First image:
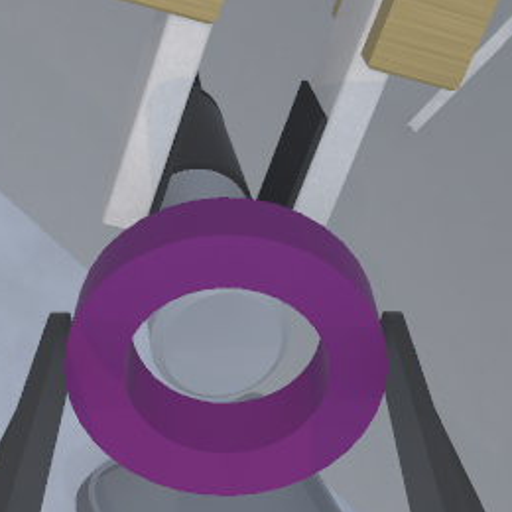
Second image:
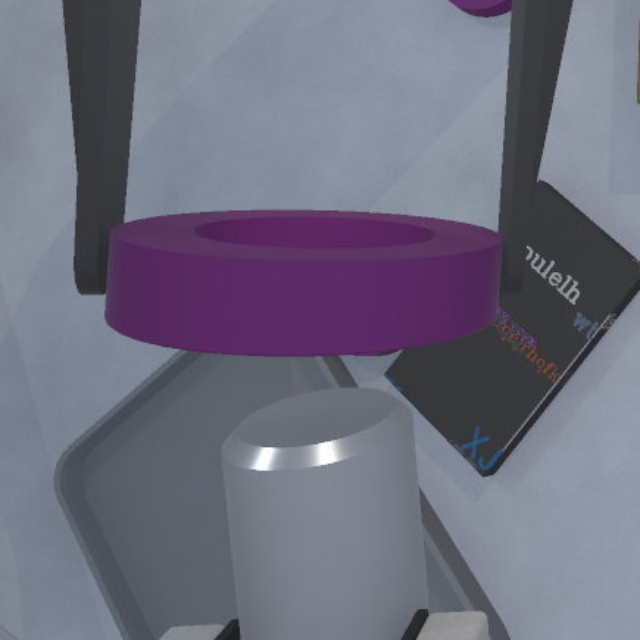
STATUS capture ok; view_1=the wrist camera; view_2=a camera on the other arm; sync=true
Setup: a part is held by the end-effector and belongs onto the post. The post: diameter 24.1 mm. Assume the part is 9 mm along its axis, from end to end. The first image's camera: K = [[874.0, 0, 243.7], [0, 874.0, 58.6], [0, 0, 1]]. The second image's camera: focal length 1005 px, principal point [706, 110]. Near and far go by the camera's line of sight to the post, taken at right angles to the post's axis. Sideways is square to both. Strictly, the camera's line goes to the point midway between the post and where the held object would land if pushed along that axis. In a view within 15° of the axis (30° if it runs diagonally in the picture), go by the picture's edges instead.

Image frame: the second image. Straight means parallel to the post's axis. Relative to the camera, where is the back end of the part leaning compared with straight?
Away from the camera
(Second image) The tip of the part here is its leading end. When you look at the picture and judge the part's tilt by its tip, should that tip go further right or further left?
The tip should go further right.
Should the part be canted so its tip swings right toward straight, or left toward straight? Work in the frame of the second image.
Right
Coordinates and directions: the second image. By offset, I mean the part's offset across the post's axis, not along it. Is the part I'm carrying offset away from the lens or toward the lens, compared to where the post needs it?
It's offset toward the lens.
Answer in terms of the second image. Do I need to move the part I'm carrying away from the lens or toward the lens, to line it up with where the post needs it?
I need to move it away from the lens.
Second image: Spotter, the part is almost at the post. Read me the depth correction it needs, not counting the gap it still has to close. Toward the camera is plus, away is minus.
-17 mm
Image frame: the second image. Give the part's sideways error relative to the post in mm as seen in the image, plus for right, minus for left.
+1 mm
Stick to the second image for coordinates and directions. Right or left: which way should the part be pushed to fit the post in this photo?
It should be pushed to the left.
